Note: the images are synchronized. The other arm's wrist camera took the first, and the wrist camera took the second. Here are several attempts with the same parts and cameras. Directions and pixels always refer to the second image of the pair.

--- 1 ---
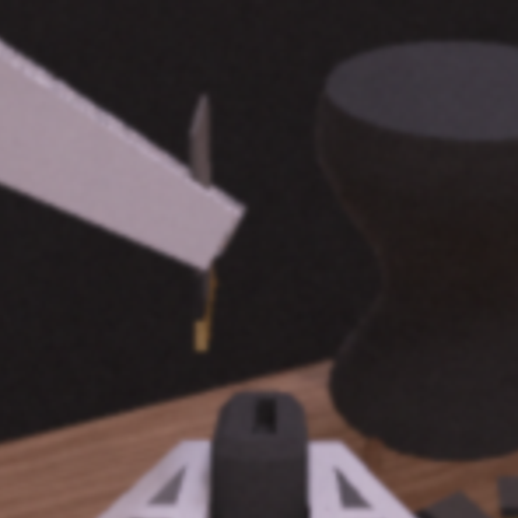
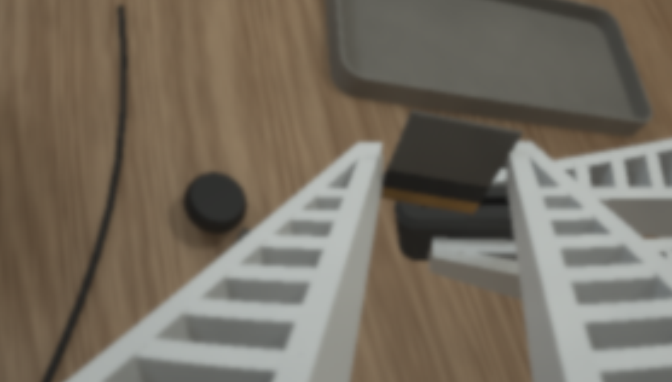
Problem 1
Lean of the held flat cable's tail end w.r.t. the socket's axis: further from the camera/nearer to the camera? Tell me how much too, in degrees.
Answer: Nearer, 1°
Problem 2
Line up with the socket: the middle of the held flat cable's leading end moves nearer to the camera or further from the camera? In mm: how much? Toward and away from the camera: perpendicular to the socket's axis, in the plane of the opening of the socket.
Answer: Further, 8.1 mm
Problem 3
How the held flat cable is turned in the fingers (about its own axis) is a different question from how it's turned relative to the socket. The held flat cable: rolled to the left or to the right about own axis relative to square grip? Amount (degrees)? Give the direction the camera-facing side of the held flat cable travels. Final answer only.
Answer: 0°
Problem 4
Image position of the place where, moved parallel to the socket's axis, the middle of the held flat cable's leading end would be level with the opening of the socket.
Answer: (426, 231)
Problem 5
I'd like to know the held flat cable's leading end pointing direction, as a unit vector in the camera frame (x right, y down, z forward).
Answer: [-0.26, 0.70, 0.66]

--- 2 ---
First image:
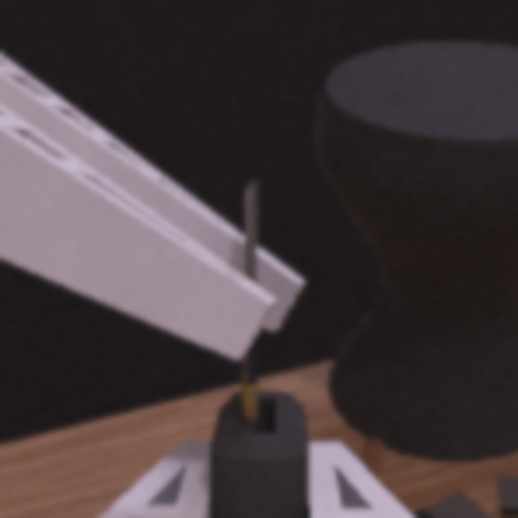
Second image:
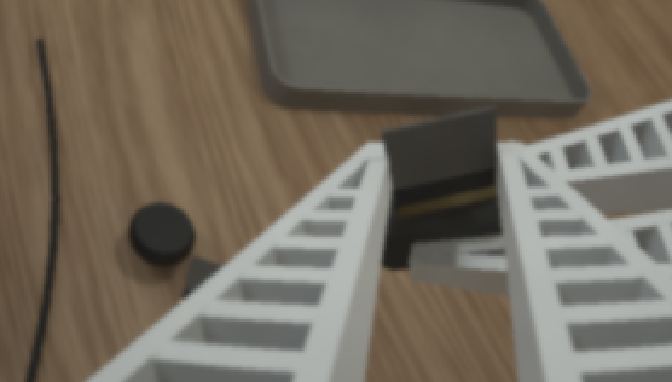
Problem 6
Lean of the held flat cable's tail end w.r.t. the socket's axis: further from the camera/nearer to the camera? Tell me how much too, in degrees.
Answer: 0°
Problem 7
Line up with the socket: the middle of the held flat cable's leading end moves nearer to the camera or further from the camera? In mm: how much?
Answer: Further, 2.1 mm
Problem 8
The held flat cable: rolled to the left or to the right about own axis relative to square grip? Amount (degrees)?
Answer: Right, 12°
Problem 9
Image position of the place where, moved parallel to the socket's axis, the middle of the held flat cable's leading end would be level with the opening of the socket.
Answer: (448, 207)
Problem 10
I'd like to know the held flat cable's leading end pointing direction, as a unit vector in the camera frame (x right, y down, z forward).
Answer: [0.10, 0.74, 0.67]

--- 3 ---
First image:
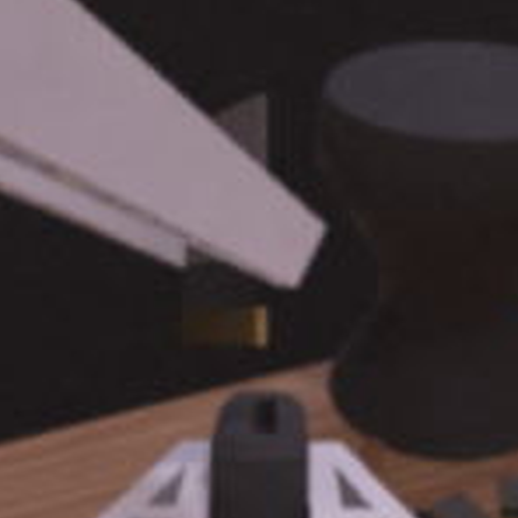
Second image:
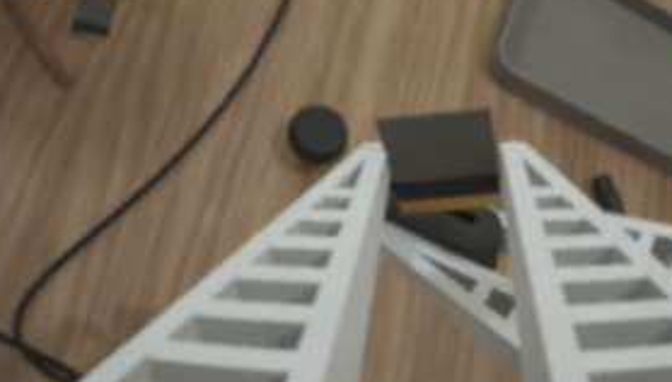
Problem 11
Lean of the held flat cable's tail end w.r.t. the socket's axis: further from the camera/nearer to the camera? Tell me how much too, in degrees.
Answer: Further, 4°
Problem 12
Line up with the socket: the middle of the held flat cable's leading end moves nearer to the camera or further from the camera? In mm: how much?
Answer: Further, 8.5 mm
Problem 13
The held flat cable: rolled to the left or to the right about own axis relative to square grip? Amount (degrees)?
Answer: 0°
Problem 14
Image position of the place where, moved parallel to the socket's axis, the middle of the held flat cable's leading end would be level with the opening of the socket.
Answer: (452, 232)
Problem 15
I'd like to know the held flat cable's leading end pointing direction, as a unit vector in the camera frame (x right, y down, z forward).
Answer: [0.17, 0.78, 0.60]

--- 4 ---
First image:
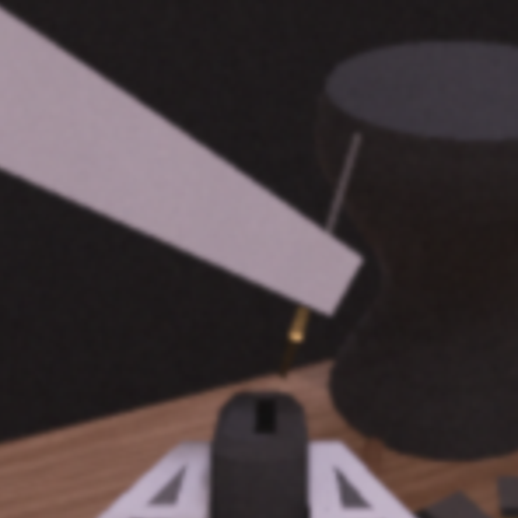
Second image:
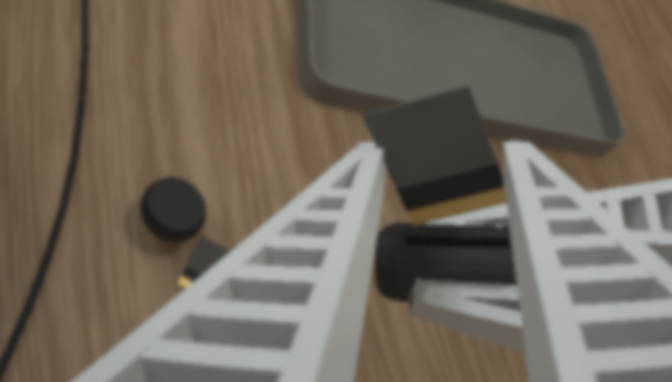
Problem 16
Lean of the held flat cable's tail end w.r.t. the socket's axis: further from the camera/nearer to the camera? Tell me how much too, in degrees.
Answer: Further, 15°
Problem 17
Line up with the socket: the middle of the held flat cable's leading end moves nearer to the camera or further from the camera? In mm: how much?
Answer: Nearer, 2.8 mm
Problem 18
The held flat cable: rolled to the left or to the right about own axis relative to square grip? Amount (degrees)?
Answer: Left, 2°
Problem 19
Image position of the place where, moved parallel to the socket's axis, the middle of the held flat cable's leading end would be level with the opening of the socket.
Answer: (459, 230)
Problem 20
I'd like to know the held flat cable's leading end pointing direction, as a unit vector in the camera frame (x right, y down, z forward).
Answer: [0.35, 0.86, 0.37]
